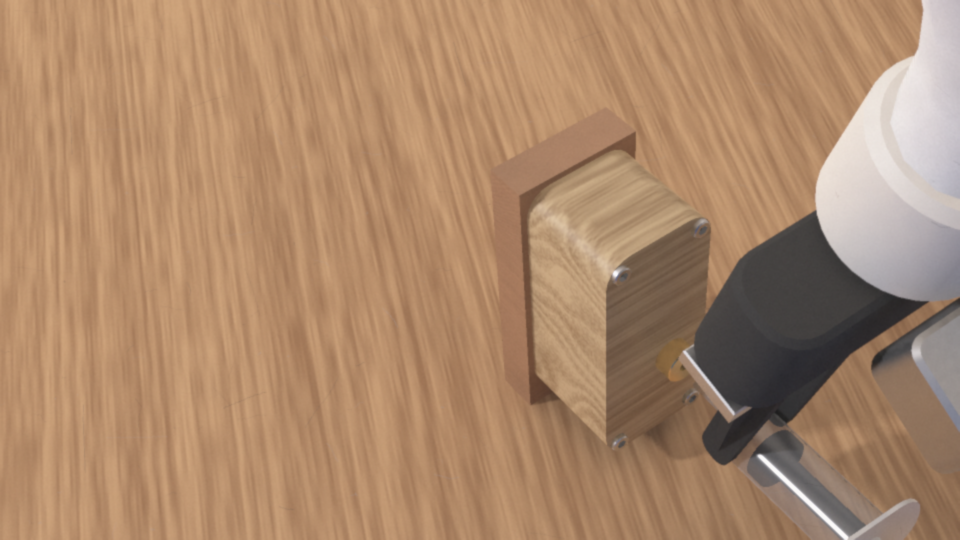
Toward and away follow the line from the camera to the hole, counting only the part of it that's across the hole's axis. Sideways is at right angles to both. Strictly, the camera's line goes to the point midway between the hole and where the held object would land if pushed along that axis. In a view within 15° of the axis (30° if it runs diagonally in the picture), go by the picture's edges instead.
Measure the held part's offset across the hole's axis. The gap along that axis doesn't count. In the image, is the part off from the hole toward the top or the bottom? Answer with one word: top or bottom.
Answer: bottom
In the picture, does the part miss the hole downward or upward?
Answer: It misses downward in the picture.
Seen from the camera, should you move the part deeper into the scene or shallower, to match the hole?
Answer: Shallower
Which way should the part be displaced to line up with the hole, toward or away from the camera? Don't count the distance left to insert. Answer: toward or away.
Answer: toward
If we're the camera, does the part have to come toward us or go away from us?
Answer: toward us
